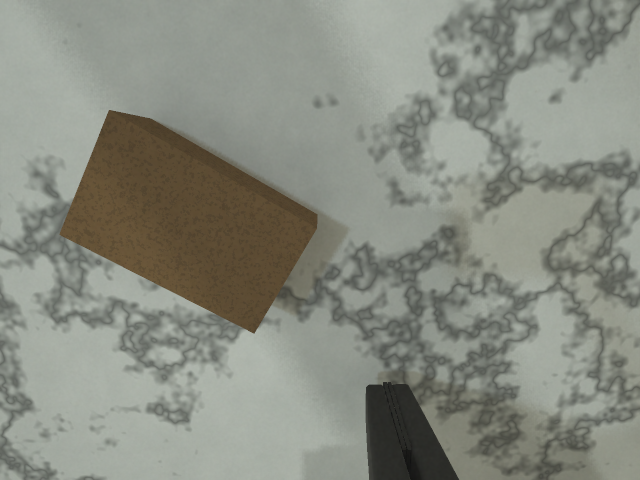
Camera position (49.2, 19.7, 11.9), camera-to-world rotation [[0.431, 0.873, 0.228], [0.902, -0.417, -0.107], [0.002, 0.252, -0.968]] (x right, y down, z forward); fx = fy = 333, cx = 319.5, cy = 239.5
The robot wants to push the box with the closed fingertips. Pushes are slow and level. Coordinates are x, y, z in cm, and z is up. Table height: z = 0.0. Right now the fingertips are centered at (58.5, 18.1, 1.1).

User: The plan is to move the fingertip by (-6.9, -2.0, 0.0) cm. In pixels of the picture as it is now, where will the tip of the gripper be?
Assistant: (254, 263)

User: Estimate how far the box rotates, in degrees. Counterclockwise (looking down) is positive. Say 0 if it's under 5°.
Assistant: 0
